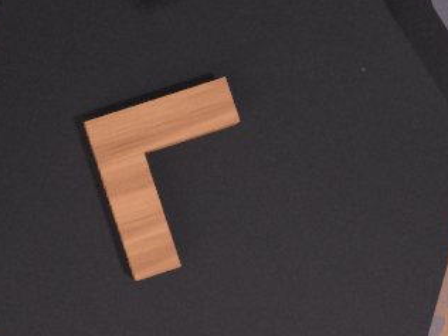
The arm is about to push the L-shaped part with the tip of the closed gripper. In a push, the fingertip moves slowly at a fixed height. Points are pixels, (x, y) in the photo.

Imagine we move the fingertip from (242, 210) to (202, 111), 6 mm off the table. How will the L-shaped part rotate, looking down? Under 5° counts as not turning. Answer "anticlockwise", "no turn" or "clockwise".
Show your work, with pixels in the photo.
In the photo, it goes mostly up.
The center of mass is at (151, 164).
The push's line passes right of the center of mass.
Pushing up, right of the center of mass, turns it counterclockwise.
Answer: anticlockwise
